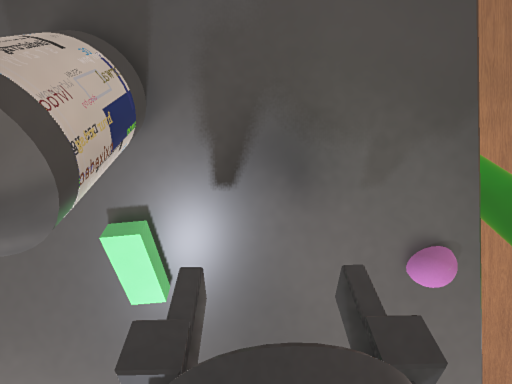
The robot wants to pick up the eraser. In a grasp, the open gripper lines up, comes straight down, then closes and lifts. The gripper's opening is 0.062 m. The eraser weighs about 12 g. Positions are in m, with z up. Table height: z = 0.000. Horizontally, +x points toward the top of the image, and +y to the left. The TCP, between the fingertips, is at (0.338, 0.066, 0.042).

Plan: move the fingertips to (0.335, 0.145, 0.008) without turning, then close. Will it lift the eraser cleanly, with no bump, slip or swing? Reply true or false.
true

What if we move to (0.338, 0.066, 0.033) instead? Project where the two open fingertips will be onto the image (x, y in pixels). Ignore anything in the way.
(207, 269) and (333, 268)

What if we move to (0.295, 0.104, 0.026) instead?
(149, 313) and (255, 311)
